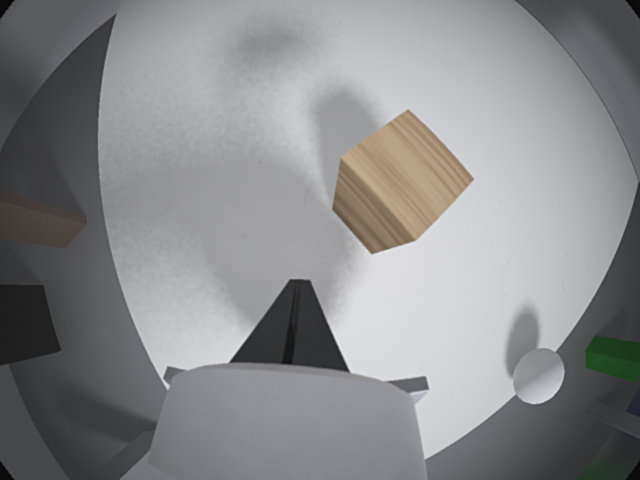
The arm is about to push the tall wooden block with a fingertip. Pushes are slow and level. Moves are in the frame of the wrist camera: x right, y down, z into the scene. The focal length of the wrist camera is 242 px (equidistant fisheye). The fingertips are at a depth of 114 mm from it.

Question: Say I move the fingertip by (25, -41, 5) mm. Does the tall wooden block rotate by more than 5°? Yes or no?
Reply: Yes

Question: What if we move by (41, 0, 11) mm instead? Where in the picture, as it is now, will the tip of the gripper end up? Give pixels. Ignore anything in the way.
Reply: (380, 282)
